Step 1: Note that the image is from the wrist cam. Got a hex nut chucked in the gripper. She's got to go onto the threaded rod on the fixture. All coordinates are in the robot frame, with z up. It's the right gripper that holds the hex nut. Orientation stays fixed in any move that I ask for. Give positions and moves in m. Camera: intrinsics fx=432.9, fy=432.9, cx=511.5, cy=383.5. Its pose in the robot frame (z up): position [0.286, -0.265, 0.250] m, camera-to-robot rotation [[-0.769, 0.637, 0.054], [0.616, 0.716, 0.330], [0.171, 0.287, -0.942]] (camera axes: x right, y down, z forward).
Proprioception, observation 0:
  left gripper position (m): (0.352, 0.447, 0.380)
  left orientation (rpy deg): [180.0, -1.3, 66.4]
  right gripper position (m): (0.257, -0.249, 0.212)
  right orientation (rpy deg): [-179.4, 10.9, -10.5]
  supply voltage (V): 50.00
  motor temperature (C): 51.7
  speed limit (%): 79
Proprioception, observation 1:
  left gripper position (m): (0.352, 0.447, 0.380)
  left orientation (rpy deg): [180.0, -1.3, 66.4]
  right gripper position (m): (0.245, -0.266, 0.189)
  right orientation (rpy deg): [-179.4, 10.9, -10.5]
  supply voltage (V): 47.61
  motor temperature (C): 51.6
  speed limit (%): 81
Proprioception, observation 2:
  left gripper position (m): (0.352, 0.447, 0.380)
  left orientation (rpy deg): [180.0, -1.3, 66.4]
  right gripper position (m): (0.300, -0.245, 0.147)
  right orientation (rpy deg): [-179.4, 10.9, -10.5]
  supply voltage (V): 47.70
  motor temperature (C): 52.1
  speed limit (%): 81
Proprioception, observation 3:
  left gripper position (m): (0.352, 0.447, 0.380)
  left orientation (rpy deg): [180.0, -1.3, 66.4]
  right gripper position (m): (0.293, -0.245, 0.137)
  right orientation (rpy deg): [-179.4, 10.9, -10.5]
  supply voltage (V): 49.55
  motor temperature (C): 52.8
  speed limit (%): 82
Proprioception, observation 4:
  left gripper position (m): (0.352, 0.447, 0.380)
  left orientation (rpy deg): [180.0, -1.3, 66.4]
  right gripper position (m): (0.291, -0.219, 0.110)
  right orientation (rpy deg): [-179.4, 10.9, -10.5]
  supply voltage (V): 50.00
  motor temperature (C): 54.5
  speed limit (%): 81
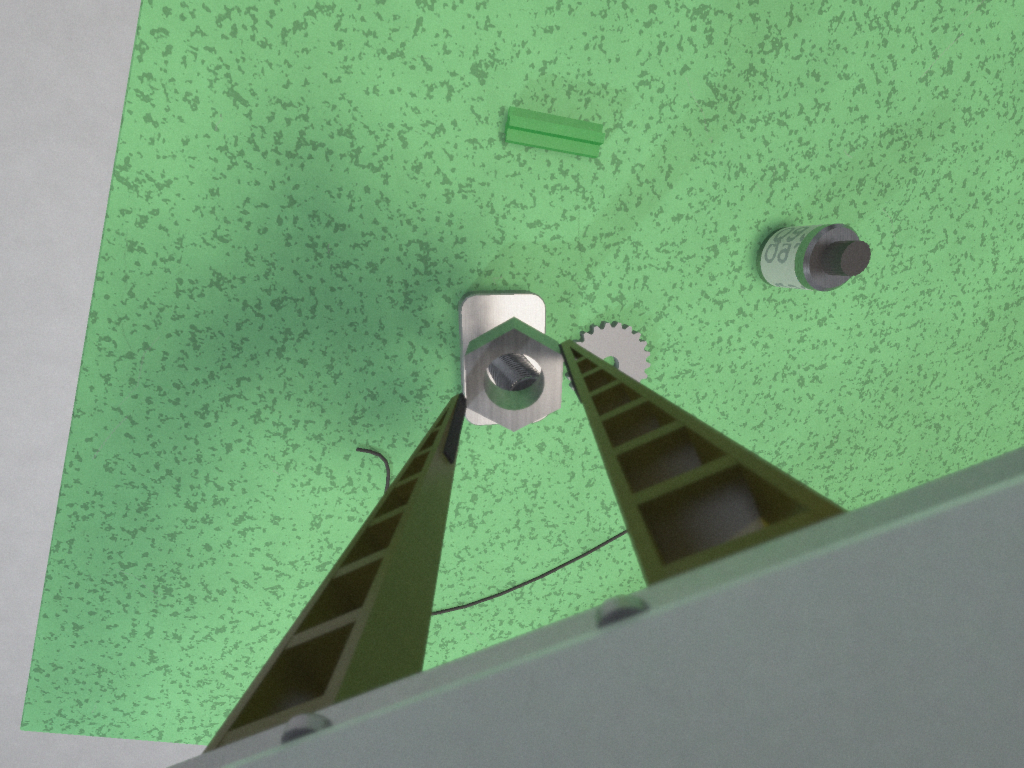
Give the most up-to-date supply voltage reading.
50.00 V
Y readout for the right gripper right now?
-0.219
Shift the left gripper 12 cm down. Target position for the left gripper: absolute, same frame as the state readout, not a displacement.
(0.352, 0.447, 0.260)
